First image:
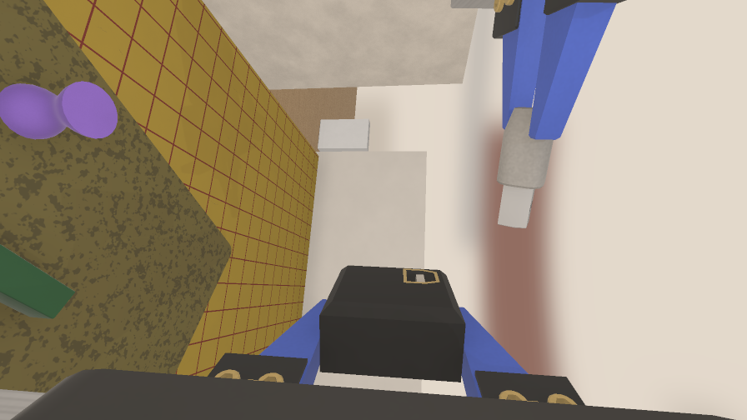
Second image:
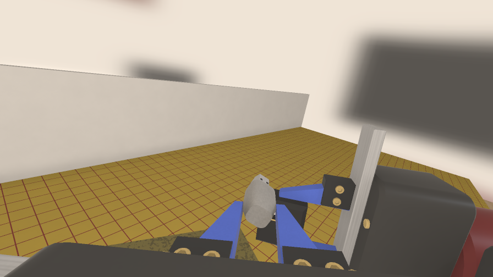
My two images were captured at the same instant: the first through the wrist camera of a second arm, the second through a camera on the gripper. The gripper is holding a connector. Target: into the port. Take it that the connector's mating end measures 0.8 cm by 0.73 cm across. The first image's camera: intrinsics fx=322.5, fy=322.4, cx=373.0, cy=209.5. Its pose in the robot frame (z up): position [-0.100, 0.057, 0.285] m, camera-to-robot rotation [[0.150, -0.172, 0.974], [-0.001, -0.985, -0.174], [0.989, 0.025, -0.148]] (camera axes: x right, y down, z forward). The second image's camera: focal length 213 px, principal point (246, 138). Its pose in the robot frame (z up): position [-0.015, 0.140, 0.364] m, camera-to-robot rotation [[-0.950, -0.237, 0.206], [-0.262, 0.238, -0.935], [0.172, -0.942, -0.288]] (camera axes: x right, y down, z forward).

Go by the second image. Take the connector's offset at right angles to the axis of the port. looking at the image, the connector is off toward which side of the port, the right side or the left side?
the left side

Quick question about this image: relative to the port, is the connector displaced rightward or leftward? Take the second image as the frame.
It's displaced leftward.

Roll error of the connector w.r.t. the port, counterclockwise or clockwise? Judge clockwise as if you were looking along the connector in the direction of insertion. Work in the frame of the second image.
Clockwise

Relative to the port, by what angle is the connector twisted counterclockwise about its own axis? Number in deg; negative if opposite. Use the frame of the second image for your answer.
-26

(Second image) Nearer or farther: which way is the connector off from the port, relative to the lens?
Nearer

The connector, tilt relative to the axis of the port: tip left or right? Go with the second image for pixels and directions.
Left

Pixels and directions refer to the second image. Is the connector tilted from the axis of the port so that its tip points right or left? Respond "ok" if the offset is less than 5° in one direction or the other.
Left

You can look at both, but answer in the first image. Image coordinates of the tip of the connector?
(513, 222)

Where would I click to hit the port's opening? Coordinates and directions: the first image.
(420, 276)

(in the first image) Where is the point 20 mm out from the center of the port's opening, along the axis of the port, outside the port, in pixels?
(424, 204)

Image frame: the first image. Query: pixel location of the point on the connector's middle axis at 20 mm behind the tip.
(525, 153)

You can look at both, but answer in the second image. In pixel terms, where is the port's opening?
(271, 213)

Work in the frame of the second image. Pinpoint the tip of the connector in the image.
(260, 181)

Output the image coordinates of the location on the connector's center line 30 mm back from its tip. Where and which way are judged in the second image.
(258, 214)

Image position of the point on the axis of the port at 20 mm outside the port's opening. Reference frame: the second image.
(266, 233)

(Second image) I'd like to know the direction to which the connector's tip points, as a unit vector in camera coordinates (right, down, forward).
[0.09, -0.24, 0.97]

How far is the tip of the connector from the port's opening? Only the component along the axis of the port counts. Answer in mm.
14.6 mm

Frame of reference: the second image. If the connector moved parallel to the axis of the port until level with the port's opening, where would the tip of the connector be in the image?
(265, 171)

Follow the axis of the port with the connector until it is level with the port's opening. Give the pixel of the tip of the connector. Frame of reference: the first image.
(508, 271)

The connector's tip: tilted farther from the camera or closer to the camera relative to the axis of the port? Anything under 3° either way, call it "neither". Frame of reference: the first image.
Farther

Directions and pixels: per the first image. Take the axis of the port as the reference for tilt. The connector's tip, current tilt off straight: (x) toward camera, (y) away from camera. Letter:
y
